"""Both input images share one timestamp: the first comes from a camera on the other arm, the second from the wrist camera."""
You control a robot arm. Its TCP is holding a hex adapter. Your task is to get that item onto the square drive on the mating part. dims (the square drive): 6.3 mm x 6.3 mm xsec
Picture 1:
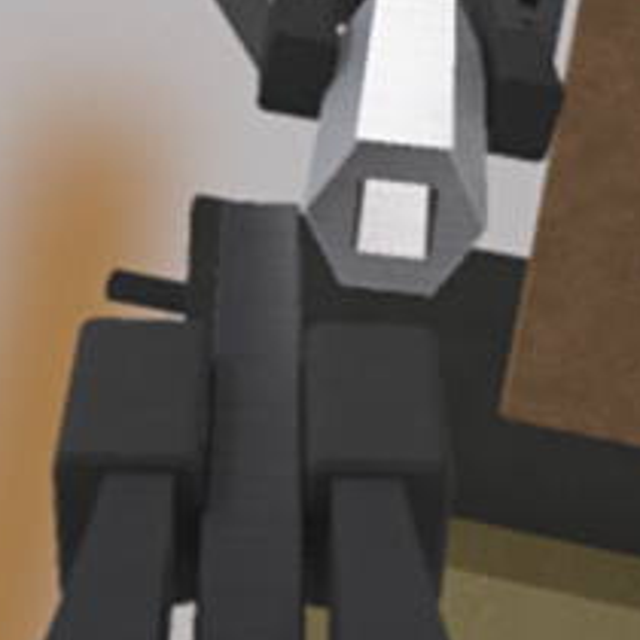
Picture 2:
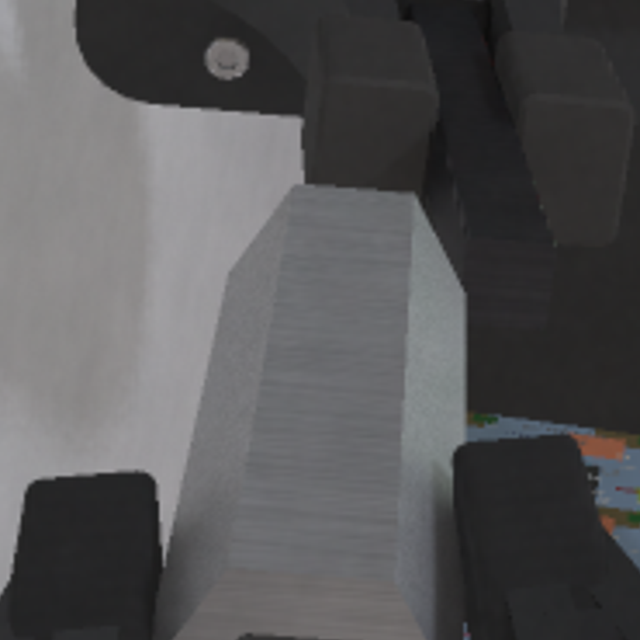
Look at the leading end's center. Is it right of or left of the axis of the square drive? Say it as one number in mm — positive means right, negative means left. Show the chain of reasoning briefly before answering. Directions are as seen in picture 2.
Leading end at (346,280), square drive at (506,283)
Gap along the axis ≈ 2.6 mm
Pushed straight on, it lands at (344,264)
Its miss has a component of 154.6 px left
Scale that way ≈ 14.66 px/mm
Offset = 154.6 / 14.66 = 10.5 mm
Final answer: -10.5
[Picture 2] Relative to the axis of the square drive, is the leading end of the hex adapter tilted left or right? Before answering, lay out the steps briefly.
Leading end at (346,280)
30 mm back along its center line: (318,543)
If it were straight, that would be at (375,519)
The difference has a component of 62.0 px left
At about 18.68 px/mm, that's 62.0 / 18.68 = 3.3 mm
Its back end leans asin(3.3 / 30) = 6° that way, so its leading end points right
Final answer: Right
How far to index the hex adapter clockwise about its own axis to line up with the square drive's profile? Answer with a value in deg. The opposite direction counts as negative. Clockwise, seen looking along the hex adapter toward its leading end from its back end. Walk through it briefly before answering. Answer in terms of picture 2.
Across its leading end, its midline runs from (236,271) to (457,290)
Matched to the square drive, that would run from (236,267) to (457,294)
So it's rolled about 2° counterclockwise
Final answer: +2
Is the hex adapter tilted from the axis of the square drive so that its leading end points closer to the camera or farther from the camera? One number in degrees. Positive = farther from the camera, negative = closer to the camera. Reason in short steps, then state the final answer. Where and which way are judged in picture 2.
Leading end at (346,280)
30 mm back along its center line: (318,543)
If it were straight, that would be at (375,519)
The difference has a component of 13.3 px farther from the camera
At about 16.77 px/mm, that's 13.3 / 16.77 = 0.8 mm
Its back end leans asin(0.8 / 30) = 2° that way, so its leading end points closer to the camera
Final answer: -2
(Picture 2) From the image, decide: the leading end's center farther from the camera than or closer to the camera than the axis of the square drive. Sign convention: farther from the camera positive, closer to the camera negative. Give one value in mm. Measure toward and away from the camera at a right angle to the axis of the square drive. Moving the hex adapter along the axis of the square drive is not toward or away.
-3.9
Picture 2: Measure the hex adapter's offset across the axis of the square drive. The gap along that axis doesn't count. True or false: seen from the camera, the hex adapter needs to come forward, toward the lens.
False
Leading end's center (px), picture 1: (394,219)
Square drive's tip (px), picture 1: (260,235)
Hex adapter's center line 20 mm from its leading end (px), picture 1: (402,128)
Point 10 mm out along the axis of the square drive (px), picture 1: (262,179)
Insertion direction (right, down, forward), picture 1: [0.02, 0.53, -0.85]
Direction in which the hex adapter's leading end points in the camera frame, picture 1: [-0.08, 0.48, -0.88]
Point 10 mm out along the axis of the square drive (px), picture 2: (525,350)
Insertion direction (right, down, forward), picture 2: [-0.10, -0.23, 0.97]
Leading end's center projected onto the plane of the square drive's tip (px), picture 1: (396,234)
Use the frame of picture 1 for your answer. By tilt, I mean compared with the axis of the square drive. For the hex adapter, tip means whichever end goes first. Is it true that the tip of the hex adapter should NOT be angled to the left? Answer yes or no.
yes
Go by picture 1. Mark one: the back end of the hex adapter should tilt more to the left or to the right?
left
